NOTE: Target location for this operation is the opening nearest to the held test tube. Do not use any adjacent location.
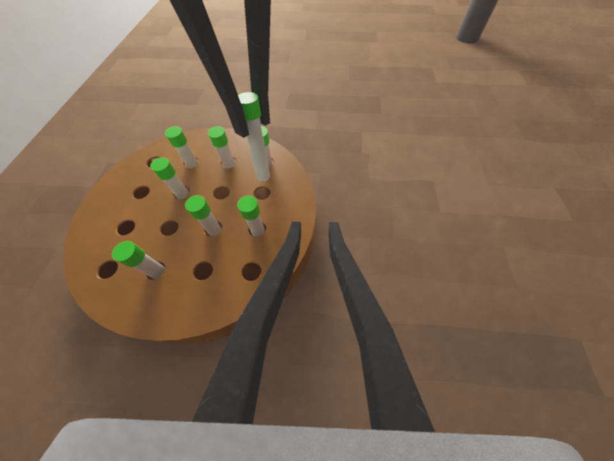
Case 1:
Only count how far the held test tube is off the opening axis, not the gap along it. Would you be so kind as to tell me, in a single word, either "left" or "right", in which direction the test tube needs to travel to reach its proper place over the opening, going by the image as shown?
left
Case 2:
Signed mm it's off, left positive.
-5.3 mm
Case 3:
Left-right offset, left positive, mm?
-5.3 mm
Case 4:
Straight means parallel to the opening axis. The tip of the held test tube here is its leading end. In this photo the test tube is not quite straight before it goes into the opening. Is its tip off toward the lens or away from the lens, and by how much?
Toward the lens, 7°
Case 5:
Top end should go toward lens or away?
toward
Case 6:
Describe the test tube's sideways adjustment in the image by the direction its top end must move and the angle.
Left, 2°
